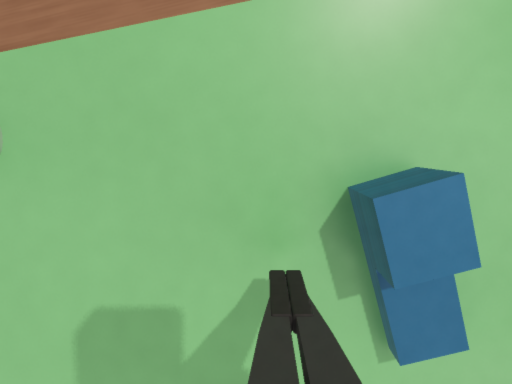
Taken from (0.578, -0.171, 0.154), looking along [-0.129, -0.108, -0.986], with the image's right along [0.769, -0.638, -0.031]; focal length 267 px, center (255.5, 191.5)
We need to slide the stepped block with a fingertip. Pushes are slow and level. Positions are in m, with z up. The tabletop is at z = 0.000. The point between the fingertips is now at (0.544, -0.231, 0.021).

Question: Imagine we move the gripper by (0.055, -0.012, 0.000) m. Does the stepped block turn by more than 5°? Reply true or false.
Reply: true
